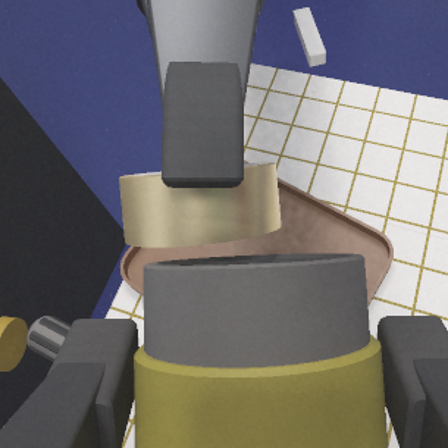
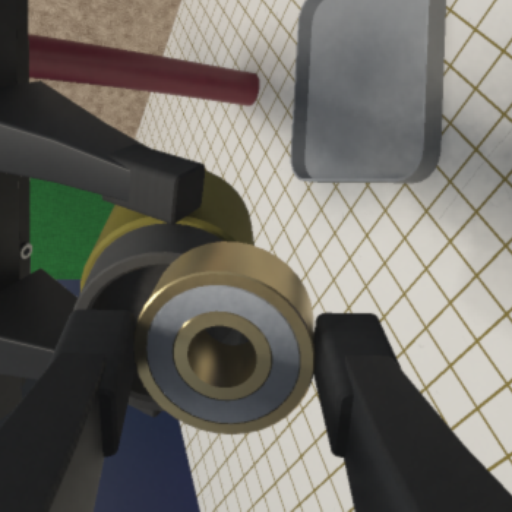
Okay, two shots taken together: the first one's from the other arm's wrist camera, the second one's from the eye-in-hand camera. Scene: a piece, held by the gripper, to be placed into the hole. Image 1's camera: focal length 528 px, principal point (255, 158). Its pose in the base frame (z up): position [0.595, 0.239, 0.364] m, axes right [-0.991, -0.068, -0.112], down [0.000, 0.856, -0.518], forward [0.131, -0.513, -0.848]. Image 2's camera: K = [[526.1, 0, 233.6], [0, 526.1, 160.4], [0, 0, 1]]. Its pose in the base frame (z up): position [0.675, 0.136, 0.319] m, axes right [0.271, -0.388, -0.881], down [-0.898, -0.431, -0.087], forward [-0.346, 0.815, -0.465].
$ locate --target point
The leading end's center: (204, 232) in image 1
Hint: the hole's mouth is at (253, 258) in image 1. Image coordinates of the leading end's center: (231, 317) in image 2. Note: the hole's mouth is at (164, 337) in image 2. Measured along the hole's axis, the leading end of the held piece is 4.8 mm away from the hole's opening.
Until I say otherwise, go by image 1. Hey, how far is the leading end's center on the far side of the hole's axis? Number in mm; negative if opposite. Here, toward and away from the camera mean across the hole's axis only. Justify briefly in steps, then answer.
Image 1: leading end at (204, 232), hole at (253, 258)
Image 2: leading end at (231, 317), hole at (164, 337)
Let g be the gap along the axis, d the offset away from image 1's camera, and s the offset to the right in image 1
s ≈ -8.5 mm
In image 1 it looks 5.3 mm out along the axis: 1.0 g + 0.04 d = 5.3
In image 2 it looks 11.2 mm across the axis (right is positive): 1.0 d + 0.08 s = 11.2
Solving: g = 4.8 mm, d = 11.9 mm
Final answer: 11.9

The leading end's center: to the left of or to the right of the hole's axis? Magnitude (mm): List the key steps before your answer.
Leading end at (204, 232), hole at (253, 258)
Gap along the axis ≈ 4.8 mm
Pushed straight in, it lands at (205, 258)
Its miss has a component of 48.7 px to the left
Scale that way ≈ 5.72 px/mm
Offset = 48.7 / 5.72 = 8.5 mm
Final answer: 8.5 mm left

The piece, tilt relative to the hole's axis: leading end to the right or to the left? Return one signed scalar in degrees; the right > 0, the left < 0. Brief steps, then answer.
Leading end at (204, 232)
10 mm back along its center line: (199, 178)
If it were straight, that would be at (202, 179)
The difference has a component of 3.1 px to the left
At about 5.33 px/mm, that's 3.1 / 5.33 = 0.6 mm
Its tail end leans asin(0.6 / 10) = 3° that way, so its leading end points to the right
Final answer: 3

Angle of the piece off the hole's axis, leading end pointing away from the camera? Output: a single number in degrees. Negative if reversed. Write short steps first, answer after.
If it were straight, the piece would be seen about 91° from end-on
It's seen about 82° from end-on
Its tail end leans 91 - 82 = 9° nearer to the camera, so its leading end points further from the camera
Final answer: 9

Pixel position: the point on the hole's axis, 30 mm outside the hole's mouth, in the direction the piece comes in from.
(246, 82)

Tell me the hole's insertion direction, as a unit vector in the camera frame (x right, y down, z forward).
[0.04, 0.99, -0.14]

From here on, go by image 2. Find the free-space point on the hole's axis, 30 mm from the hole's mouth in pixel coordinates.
(142, 474)

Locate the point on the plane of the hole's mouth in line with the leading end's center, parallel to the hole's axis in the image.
(230, 302)
